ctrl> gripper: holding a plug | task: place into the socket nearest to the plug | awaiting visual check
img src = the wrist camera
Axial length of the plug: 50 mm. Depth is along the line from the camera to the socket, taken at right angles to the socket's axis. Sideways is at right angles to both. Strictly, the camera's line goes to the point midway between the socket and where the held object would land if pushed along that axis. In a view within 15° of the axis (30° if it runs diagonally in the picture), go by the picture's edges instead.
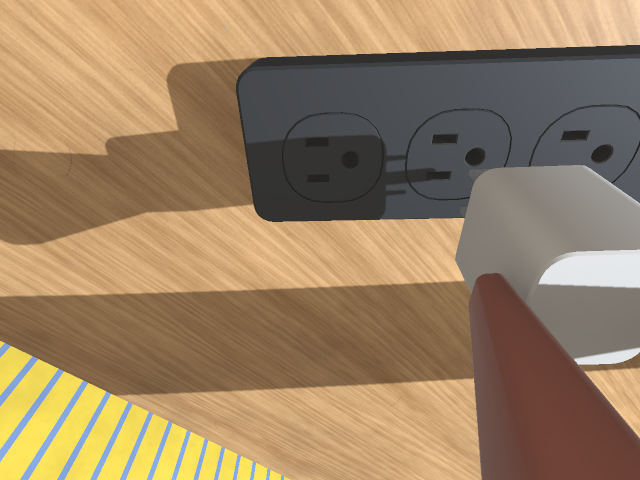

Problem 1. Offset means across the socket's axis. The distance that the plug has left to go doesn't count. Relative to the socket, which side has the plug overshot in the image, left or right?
Right
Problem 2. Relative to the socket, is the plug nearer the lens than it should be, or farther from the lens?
Farther
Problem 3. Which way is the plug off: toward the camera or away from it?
Away from the camera, 8.0 mm.
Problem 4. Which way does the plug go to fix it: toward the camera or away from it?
Toward the camera, 8.0 mm.
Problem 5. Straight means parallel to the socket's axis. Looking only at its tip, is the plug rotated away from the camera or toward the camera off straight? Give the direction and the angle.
Toward the camera, 2°
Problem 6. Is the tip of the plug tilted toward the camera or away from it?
toward
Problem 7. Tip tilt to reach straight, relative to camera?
2° away from the camera.
